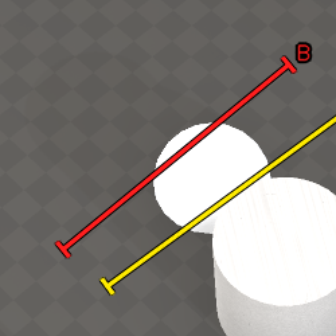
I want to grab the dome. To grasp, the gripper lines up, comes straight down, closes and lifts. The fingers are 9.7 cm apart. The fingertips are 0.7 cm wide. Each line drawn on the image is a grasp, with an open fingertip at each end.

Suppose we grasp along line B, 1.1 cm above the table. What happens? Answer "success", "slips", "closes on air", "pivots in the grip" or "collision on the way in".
slips
